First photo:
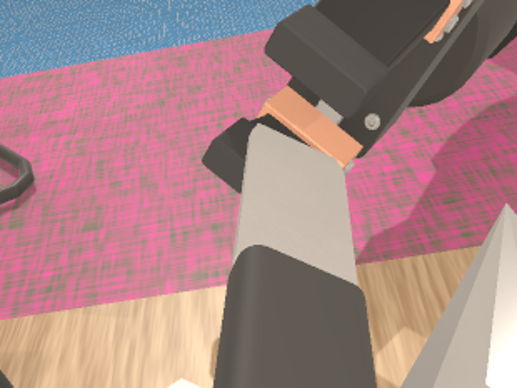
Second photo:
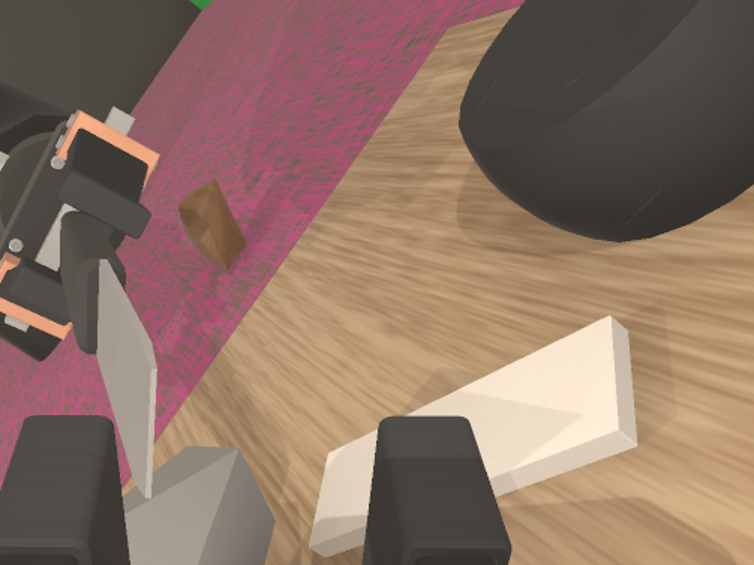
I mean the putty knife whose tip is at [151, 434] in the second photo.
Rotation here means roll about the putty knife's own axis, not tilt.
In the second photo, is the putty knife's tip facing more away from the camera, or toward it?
toward

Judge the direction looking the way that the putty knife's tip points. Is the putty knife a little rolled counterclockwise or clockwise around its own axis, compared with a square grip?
clockwise

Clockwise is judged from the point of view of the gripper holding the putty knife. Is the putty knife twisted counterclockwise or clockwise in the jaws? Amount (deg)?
clockwise, 25°

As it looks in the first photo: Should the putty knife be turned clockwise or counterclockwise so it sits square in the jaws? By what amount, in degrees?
counterclockwise, 25°

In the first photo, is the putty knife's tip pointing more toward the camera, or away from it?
away
